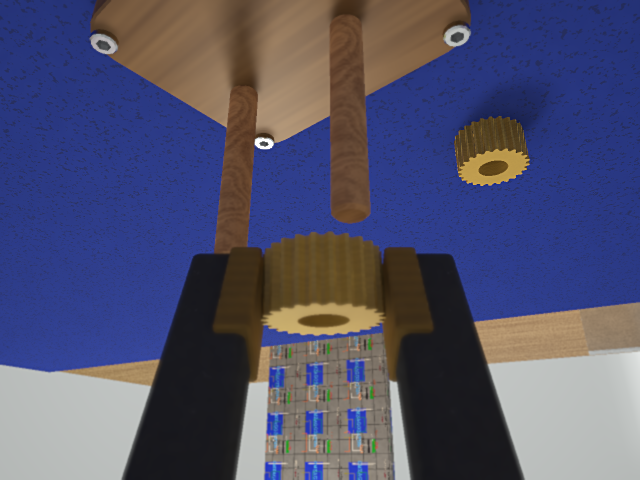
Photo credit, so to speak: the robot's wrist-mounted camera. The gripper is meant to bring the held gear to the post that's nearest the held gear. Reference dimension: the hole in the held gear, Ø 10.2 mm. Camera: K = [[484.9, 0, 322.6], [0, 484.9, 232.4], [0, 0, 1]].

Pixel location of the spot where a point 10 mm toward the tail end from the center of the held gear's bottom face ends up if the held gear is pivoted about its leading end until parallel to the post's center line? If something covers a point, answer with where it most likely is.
(322, 303)
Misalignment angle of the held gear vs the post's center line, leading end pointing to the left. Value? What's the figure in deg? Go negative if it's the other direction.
1
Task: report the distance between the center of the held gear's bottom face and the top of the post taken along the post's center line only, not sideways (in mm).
7.2
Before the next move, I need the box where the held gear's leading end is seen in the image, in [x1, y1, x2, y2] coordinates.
[269, 234, 375, 274]
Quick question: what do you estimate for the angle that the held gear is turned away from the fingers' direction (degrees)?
27
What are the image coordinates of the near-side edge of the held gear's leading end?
(320, 234)
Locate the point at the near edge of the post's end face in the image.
(351, 209)
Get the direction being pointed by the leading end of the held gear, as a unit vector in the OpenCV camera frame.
[-0.02, -0.91, 0.42]
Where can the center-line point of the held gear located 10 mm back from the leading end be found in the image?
(323, 303)
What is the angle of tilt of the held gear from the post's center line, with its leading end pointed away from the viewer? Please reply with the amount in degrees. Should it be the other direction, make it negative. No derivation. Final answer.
0
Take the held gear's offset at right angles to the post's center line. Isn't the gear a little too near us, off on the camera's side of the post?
No
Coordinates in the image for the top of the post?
(350, 216)
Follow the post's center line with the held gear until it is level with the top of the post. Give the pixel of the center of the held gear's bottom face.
(322, 225)
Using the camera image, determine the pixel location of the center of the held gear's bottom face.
(322, 256)
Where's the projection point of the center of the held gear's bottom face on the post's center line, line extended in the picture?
(351, 248)
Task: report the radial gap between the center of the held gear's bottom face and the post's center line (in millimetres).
7.1
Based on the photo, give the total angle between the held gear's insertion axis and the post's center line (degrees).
1
